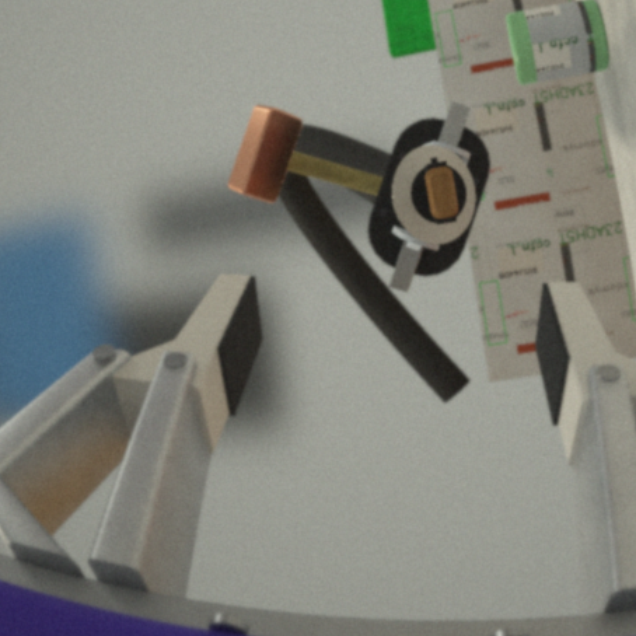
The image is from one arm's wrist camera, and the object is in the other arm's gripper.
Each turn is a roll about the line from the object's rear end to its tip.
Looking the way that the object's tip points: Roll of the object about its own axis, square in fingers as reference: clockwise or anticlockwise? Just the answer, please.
Clockwise
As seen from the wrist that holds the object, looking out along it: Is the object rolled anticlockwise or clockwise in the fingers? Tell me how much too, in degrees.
Clockwise, 29°
